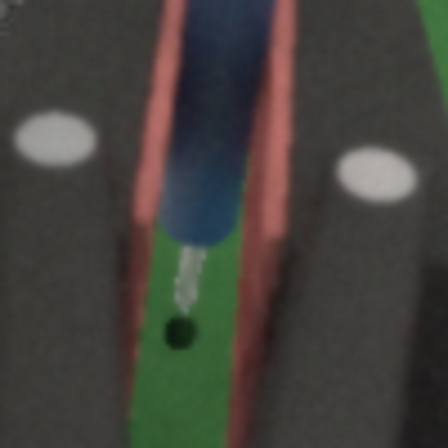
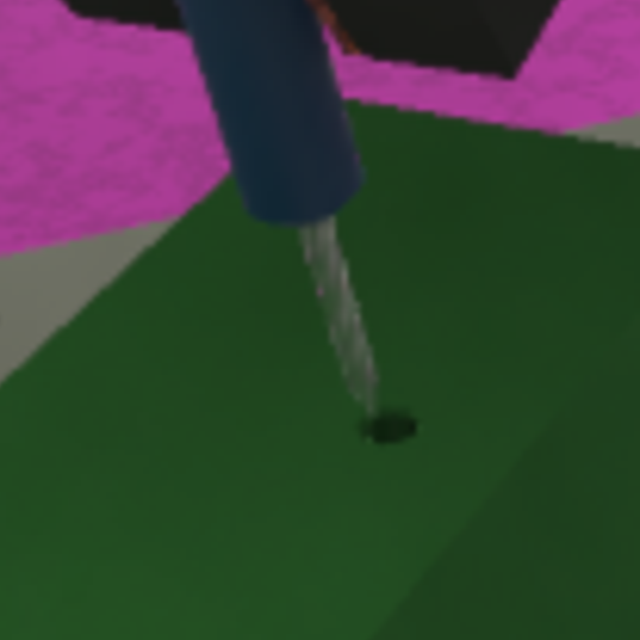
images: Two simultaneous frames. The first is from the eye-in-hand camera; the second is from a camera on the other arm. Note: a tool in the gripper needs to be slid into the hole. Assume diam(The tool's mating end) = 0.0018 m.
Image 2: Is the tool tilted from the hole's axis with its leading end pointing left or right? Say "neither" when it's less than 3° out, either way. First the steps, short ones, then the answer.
Leading end at (372, 416)
20 mm back along its center line: (287, 136)
If it were straight, that would be at (313, 110)
The difference has a component of 29.7 px left
At about 19.54 px/mm, that's 29.7 / 19.54 = 1.5 mm
Its rear end leans asin(1.5 / 20) = 4° that way, so its leading end points right
Answer: Right
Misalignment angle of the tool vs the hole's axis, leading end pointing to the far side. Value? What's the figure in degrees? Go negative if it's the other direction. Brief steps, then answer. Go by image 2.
If it were straight, the tool would be seen about 54° from end-on
It's seen about 49° from end-on
Its rear end leans 54 - 49 = 5° to the near side, so its leading end points to the far side
Answer: 5
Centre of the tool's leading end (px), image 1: (183, 311)
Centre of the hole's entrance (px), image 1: (179, 331)
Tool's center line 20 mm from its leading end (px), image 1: (202, 191)
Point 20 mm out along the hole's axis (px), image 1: (193, 241)
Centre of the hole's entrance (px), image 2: (389, 424)
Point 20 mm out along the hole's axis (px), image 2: (332, 123)
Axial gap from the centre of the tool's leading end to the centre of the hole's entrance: 1.5 mm
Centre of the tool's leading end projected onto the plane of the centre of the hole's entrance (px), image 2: (376, 437)
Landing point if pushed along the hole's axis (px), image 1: (182, 317)
